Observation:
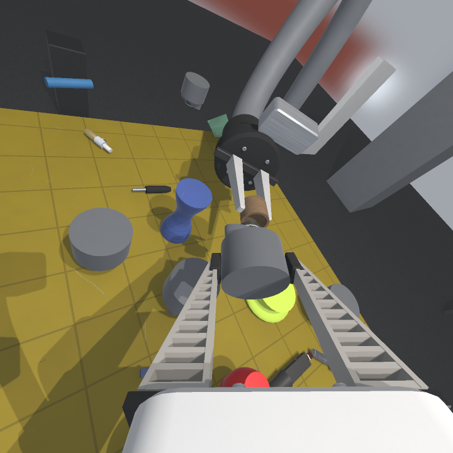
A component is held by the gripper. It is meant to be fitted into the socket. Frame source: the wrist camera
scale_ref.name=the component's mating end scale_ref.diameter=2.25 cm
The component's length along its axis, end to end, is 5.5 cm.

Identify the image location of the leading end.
(248, 229)
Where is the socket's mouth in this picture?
(255, 222)
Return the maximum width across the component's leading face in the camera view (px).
23 px
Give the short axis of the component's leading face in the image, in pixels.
15 px
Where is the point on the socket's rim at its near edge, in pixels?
(254, 214)
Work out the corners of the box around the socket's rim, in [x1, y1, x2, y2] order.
[243, 214, 267, 230]
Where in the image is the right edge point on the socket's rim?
(267, 221)
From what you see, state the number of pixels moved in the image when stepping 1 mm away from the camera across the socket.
0.7
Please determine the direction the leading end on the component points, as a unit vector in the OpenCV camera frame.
[-0.02, -0.74, 0.68]
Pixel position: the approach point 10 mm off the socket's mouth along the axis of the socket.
(256, 230)
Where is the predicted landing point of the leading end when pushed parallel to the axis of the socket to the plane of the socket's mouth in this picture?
(247, 220)
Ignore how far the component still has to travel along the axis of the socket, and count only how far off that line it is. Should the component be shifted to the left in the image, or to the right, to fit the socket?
It should be shifted to the right.
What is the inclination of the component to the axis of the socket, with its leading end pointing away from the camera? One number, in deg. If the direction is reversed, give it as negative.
1
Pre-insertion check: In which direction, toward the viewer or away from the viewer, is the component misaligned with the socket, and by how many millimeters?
Toward the viewer, 3.7 mm
